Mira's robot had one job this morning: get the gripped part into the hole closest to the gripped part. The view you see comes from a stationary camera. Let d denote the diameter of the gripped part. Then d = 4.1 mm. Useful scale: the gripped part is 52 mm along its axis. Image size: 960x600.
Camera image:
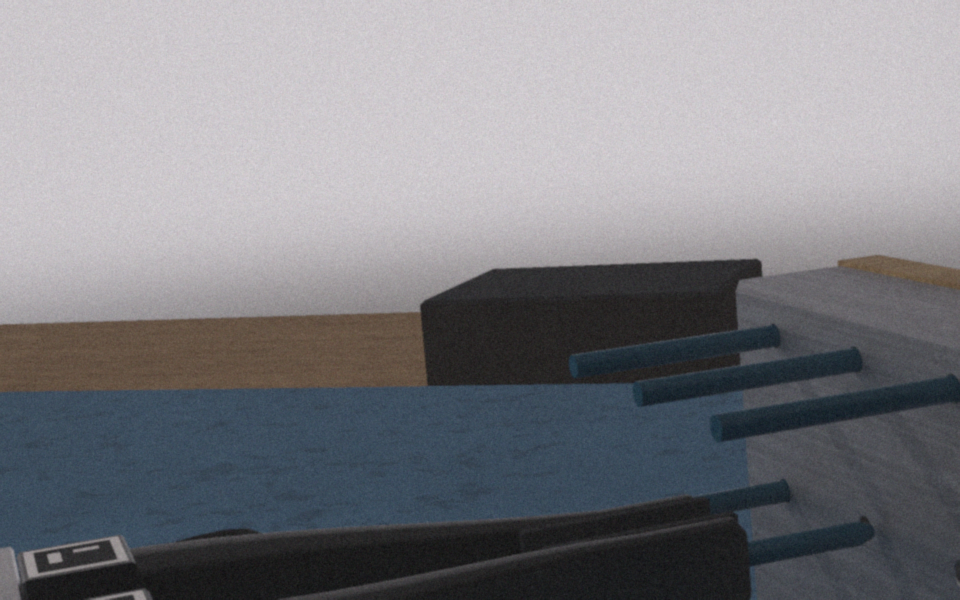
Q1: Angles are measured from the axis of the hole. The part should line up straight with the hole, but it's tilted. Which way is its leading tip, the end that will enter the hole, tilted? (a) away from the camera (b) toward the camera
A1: b
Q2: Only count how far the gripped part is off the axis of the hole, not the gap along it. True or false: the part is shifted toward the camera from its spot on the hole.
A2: True
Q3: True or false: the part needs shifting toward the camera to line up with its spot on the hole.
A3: False
